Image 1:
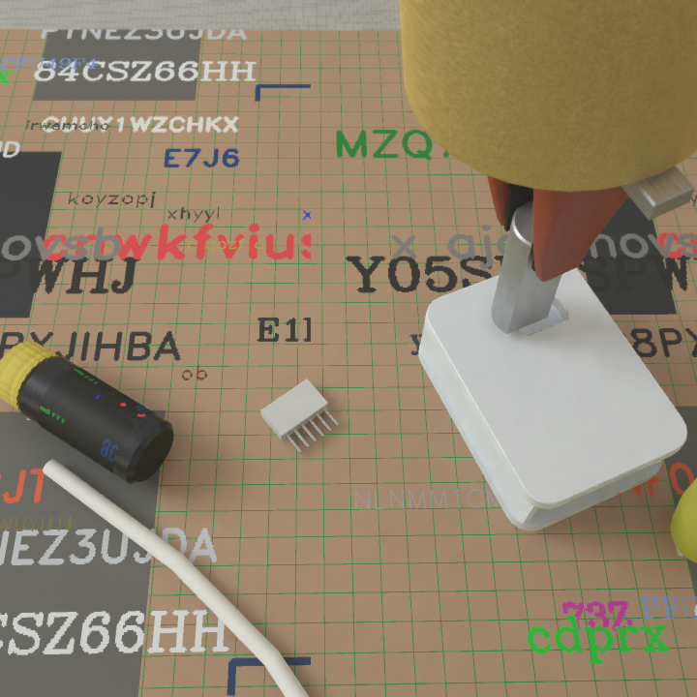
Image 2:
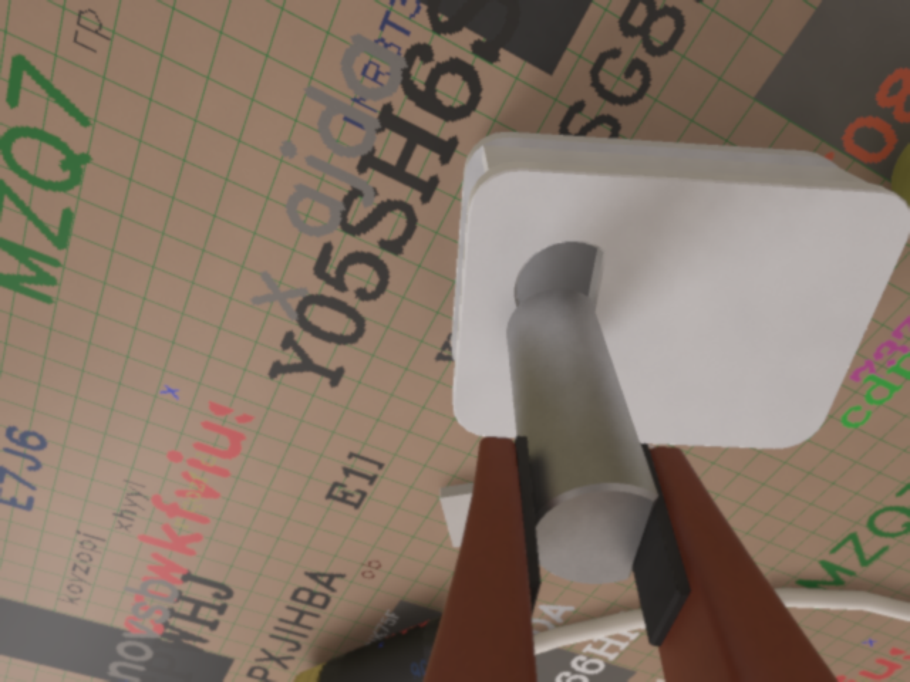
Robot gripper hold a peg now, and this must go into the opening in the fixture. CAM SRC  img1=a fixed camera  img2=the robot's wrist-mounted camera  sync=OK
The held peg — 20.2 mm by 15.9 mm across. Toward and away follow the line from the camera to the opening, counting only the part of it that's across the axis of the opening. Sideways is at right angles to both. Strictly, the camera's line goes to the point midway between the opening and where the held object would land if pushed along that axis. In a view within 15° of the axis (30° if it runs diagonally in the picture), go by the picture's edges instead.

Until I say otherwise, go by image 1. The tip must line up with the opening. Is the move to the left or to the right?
Right
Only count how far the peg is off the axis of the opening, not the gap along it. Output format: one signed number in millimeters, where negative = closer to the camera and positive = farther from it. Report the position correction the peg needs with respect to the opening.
5.0
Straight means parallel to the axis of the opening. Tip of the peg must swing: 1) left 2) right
1
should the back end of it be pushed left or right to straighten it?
right
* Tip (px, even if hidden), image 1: (518, 314)
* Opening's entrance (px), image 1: (539, 313)
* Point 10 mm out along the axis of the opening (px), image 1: (545, 299)
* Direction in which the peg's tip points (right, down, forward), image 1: [0.03, 0.50, 0.86]
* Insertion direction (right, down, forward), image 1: [-0.02, 0.50, 0.87]
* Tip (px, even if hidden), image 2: (555, 330)
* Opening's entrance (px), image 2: (567, 290)
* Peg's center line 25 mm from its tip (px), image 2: (572, 407)
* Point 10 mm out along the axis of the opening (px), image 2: (576, 313)
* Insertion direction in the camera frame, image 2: [-0.02, -0.51, 0.86]
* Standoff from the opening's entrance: 2.4 mm
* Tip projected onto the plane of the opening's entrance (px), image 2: (553, 324)
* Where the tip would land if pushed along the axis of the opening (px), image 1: (517, 317)
